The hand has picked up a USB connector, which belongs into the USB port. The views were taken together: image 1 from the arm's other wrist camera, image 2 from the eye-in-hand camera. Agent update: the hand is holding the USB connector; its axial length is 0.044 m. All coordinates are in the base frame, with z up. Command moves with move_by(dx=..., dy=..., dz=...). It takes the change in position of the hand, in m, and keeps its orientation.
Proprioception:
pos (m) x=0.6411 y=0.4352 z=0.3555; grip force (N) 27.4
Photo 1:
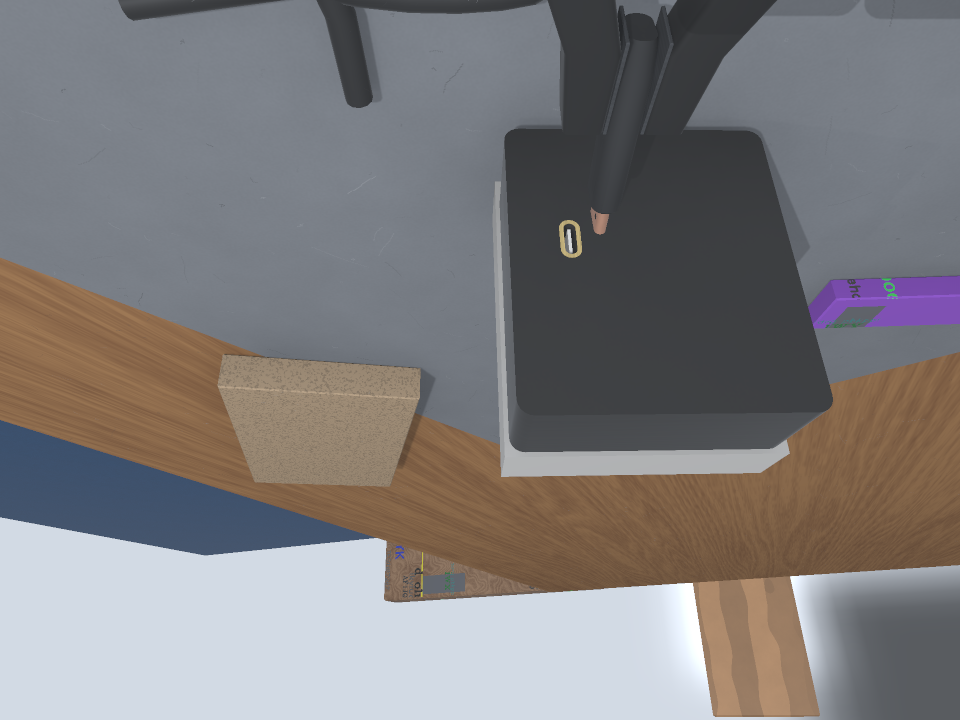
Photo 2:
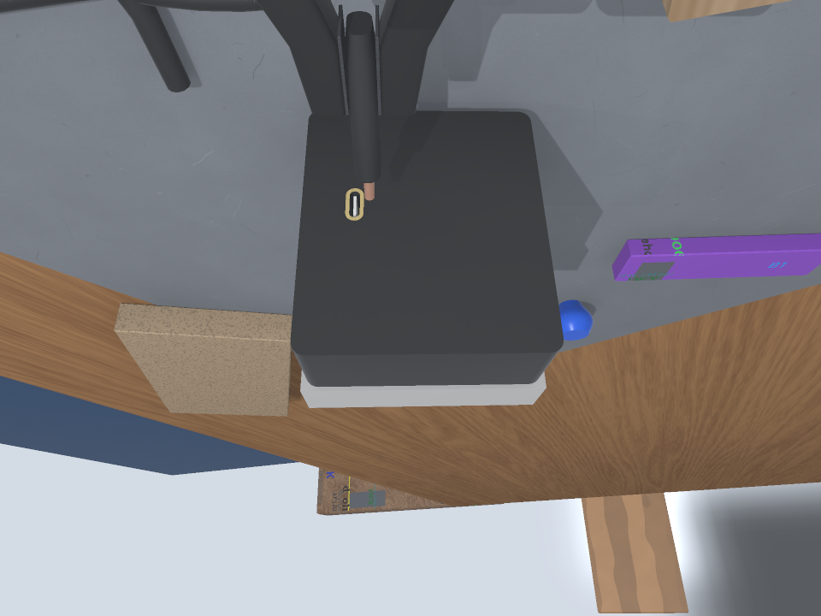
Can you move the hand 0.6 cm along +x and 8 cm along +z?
move_by(dx=0.0060, dy=0.0000, dz=0.0800)
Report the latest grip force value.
27.4 N
